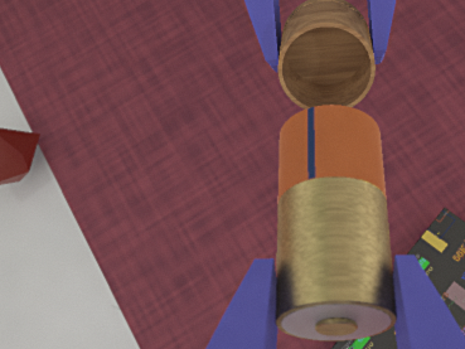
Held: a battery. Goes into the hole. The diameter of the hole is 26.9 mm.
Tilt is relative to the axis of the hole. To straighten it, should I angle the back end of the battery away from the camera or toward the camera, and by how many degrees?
Toward the camera, 22 degrees
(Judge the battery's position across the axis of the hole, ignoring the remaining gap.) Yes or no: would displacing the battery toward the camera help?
Yes
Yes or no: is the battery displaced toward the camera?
No
